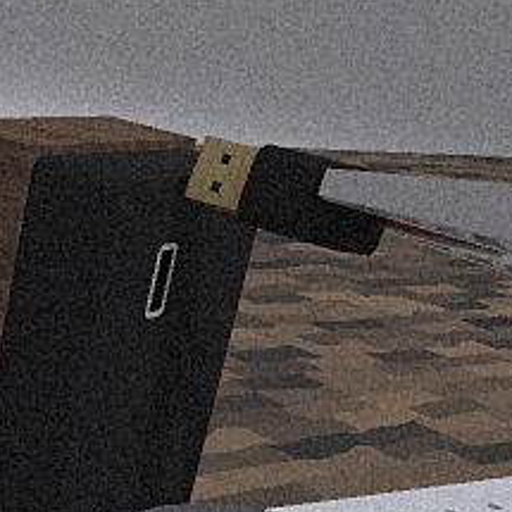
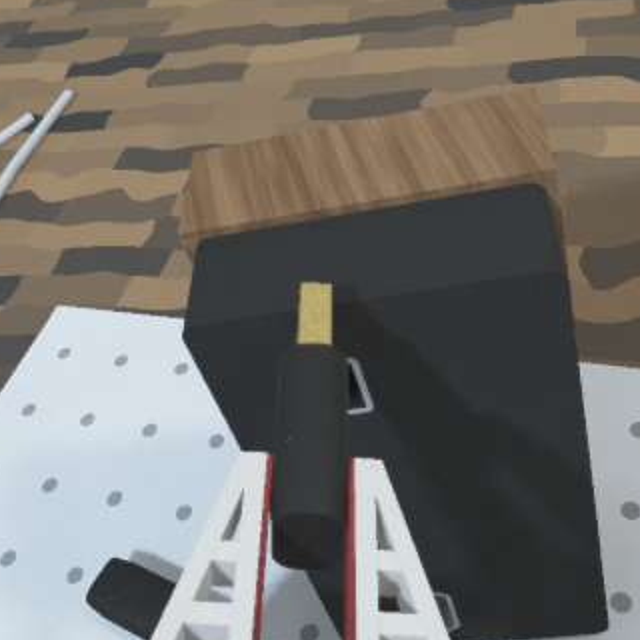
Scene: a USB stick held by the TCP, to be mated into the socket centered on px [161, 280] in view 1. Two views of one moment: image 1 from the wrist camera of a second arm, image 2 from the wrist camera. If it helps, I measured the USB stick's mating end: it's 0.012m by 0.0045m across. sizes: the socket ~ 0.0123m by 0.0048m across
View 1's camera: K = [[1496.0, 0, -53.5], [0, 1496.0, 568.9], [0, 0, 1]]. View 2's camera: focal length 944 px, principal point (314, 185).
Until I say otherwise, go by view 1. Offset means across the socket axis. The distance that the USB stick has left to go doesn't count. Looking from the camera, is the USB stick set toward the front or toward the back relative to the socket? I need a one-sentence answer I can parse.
It is set toward the front.

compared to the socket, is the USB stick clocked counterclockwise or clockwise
clockwise

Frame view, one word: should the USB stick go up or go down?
down

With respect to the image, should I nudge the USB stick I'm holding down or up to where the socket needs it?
down

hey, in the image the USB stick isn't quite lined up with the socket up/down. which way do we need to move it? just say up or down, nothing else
down
